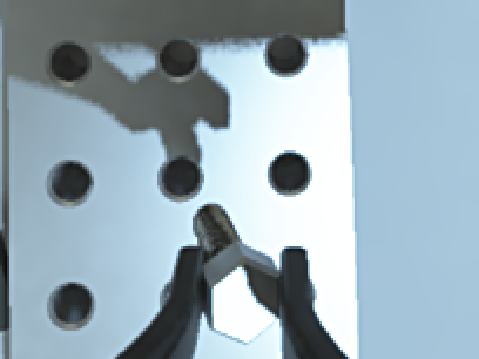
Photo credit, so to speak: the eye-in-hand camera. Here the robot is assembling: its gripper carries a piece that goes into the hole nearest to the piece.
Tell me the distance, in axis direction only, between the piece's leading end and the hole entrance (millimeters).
19 mm
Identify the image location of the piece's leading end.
[210, 221]
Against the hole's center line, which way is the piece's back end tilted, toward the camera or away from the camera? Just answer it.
Toward
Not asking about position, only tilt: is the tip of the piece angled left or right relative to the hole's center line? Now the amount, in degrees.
Left, 13°
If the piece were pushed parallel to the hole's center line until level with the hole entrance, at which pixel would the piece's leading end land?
[214, 188]
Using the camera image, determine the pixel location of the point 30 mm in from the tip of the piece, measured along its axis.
[240, 289]
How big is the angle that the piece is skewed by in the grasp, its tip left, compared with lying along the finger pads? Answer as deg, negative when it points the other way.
15
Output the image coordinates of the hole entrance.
[180, 178]
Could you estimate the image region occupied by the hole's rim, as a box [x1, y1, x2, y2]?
[161, 159, 199, 198]
